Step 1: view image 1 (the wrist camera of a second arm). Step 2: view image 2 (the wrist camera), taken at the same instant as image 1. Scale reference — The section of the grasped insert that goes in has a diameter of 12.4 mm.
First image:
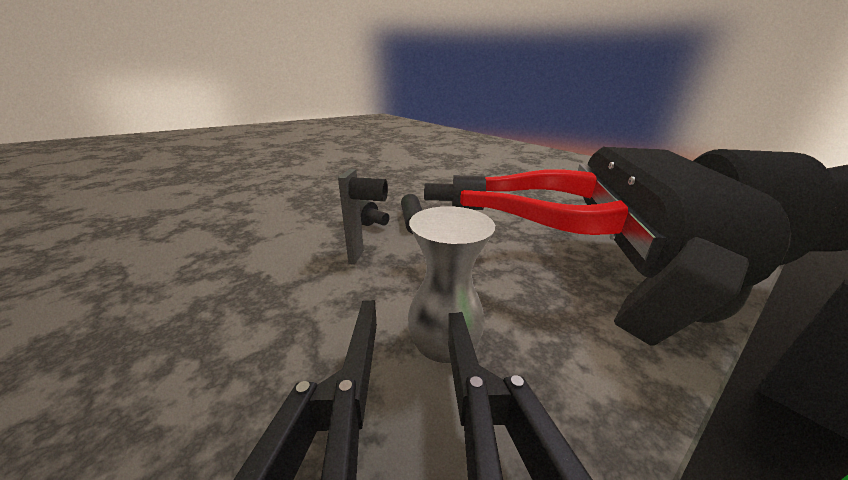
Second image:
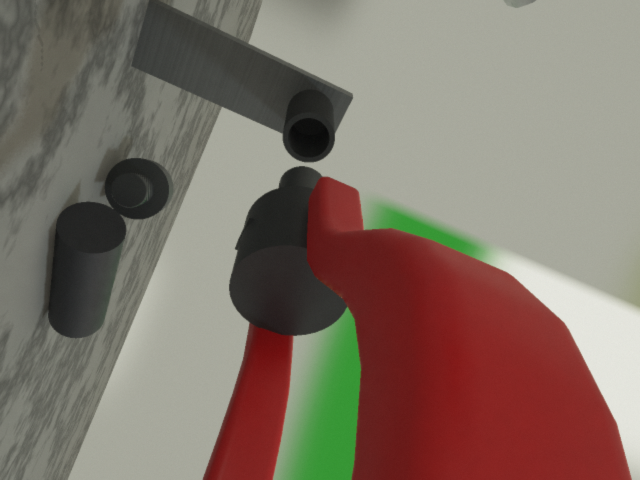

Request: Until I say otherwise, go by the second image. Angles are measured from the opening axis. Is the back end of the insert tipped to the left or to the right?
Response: left

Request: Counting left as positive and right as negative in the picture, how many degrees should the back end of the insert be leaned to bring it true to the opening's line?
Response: -2°

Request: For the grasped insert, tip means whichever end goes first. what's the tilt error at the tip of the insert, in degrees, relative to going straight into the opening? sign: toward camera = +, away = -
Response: +6°

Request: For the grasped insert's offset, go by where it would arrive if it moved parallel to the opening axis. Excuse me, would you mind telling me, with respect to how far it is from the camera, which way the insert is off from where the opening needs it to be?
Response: Too far from the camera
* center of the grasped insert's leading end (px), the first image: (424, 191)
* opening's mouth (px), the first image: (385, 190)
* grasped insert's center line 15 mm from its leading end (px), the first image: (445, 192)
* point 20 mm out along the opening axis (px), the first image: (412, 192)
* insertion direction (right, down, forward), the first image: [-0.99, -0.09, 0.14]
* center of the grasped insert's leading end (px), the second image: (302, 185)
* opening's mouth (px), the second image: (308, 138)
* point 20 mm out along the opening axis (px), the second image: (307, 163)
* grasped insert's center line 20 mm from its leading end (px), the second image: (297, 229)
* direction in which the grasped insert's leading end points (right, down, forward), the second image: [0.03, -0.60, 0.80]
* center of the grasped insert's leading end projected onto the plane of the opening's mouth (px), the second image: (305, 146)
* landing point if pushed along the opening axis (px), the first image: (386, 188)
